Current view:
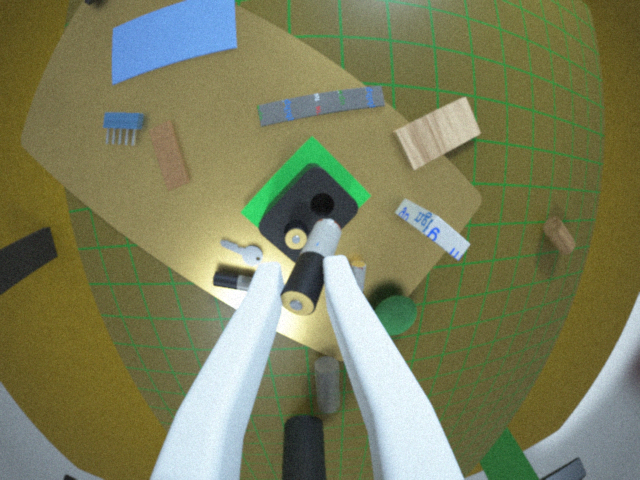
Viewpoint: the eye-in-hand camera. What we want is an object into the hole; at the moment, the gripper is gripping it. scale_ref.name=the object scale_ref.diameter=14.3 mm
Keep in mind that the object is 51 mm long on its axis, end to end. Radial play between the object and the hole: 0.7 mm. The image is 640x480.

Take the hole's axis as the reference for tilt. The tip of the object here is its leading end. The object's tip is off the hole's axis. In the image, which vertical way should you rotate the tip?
Down

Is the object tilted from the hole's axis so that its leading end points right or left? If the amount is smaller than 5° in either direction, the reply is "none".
right

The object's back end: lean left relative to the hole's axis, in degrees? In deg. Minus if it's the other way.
19

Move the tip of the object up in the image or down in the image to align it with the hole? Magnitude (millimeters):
up, 4.4 mm

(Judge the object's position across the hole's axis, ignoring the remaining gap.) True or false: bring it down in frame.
False

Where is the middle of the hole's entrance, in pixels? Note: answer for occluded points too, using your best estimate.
(322, 204)

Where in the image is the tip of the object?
(327, 230)

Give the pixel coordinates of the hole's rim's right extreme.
(334, 204)

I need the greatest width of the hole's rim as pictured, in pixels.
24 px

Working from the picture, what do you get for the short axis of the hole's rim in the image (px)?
23 px

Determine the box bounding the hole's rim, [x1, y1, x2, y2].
[310, 193, 334, 216]

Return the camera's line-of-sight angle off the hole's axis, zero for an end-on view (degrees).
13°

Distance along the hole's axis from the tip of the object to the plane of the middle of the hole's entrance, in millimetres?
Can't tell exactly from nearly end-on: about 36 to 54 mm. A side view would help.

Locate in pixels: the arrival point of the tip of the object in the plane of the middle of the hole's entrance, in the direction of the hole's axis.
(320, 211)

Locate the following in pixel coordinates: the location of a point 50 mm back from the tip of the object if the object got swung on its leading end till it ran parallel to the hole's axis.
(343, 274)
